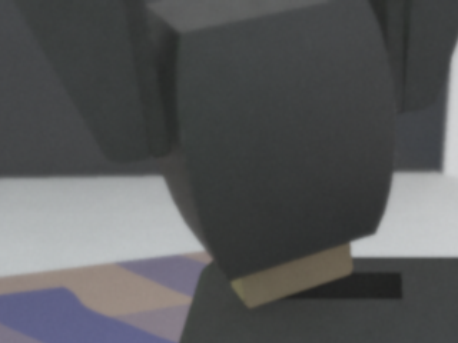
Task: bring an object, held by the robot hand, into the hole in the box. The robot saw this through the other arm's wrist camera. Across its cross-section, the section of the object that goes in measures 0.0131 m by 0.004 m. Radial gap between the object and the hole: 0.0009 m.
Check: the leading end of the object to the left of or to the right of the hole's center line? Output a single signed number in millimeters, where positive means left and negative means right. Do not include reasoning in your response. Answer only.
4.9
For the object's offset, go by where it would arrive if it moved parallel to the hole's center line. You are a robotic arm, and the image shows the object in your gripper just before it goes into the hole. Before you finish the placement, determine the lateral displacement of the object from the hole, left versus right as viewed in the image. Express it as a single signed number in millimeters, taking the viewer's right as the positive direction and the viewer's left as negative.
-4.9 mm
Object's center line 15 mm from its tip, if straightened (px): (283, 152)
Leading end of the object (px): (293, 282)
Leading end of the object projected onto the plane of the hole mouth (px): (294, 290)
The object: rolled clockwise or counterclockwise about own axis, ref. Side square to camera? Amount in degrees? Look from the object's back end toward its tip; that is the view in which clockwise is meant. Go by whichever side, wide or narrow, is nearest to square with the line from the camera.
20.6 degrees counterclockwise
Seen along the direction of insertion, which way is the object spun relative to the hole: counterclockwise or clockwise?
It's spun counterclockwise.
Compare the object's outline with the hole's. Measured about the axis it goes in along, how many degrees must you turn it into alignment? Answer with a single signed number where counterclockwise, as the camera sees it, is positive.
-28.9 degrees
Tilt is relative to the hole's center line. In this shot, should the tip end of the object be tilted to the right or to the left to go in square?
It should be tilted to the left.
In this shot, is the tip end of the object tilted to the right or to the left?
It's tilted to the right.
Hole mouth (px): (337, 285)
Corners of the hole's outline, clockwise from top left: (274, 272), (401, 272), (403, 299), (270, 299)
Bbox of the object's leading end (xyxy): [236, 258, 350, 308]
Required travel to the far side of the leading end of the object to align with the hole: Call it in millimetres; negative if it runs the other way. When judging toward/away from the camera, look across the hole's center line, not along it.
0.7
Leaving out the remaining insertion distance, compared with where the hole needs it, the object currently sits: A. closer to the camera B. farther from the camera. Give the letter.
A
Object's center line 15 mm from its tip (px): (276, 155)
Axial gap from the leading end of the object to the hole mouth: 1.0 mm
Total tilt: 3.3 degrees
